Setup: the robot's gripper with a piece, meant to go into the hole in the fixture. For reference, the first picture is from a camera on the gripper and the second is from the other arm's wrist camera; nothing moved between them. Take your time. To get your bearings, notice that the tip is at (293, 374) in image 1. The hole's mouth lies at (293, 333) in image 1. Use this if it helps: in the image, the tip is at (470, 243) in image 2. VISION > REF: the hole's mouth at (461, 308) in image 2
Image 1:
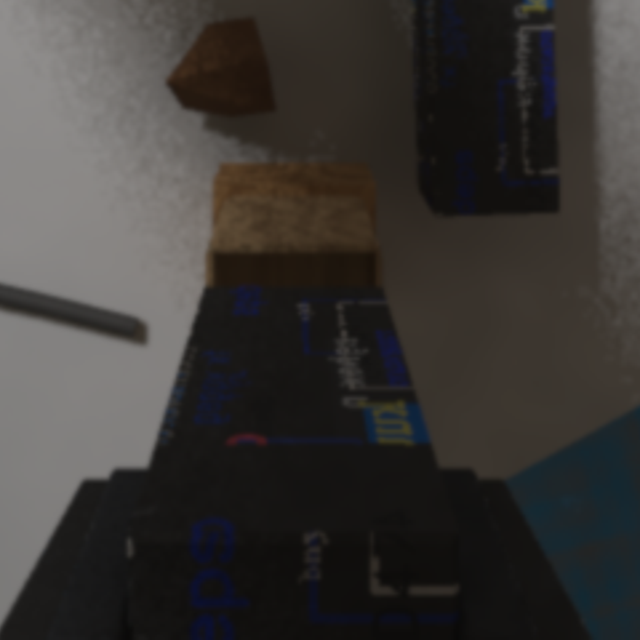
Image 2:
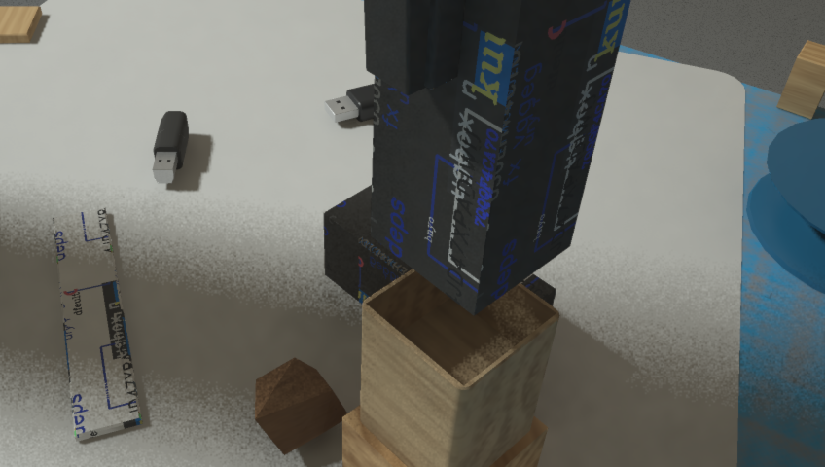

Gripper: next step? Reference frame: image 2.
It's lined up and straight, so slide it straight in.
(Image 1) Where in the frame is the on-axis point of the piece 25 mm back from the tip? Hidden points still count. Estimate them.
(293, 439)
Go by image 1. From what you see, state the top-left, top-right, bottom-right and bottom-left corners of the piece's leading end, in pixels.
(208, 289), (378, 289), (378, 459), (208, 459)
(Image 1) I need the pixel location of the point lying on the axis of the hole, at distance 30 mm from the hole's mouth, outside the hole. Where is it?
(293, 396)
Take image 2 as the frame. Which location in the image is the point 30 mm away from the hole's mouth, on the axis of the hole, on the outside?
(474, 212)
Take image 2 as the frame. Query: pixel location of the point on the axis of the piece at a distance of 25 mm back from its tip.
(482, 151)
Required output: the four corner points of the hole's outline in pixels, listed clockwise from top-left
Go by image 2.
(365, 303), (459, 242), (556, 313), (463, 386)
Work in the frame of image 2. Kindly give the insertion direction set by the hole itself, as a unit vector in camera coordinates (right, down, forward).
[-0.05, 0.73, 0.68]
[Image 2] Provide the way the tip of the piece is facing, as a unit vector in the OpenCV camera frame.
[-0.05, 0.74, 0.67]
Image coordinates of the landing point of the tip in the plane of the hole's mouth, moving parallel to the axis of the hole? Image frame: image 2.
(461, 308)
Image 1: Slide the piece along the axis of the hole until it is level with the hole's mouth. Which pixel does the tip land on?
(293, 333)
